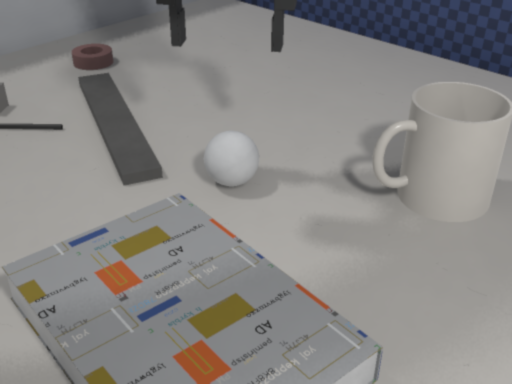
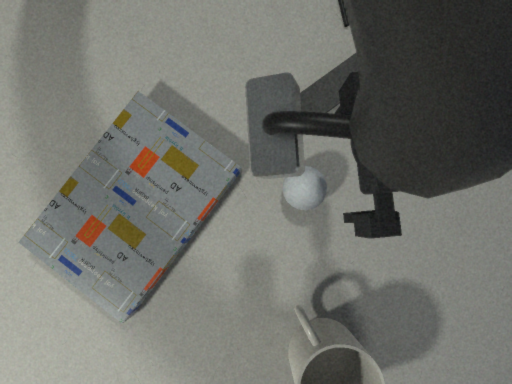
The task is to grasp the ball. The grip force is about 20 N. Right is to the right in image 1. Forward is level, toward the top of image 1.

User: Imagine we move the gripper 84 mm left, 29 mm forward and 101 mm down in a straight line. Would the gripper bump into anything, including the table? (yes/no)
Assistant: no
